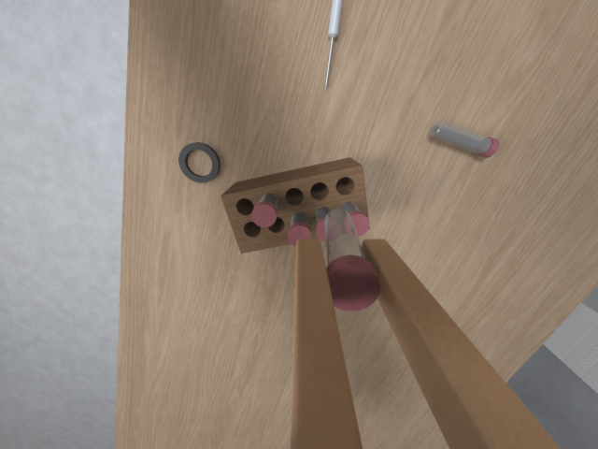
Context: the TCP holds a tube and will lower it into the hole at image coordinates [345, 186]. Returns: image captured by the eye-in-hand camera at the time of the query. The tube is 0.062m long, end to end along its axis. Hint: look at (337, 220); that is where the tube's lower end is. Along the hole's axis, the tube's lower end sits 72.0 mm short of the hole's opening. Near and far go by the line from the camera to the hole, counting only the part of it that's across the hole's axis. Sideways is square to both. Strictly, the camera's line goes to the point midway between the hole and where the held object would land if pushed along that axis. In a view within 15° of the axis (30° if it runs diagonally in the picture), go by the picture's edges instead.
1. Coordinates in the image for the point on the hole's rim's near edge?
(340, 178)
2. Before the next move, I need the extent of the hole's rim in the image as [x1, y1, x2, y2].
[335, 176, 354, 195]
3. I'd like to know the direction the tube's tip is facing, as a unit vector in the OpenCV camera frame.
[0.07, -0.37, 0.93]
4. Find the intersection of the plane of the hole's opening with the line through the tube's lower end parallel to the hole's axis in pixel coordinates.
(325, 189)
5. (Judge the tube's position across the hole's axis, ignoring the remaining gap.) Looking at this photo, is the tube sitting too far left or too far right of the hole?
It's sitting too far left.
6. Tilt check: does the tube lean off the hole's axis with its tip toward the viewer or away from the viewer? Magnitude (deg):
away, 2°
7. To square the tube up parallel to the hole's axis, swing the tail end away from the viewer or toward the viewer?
away
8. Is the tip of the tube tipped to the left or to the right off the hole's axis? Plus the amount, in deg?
right, 3°
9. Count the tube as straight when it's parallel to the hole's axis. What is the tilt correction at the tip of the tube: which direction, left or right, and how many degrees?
Left, 3°
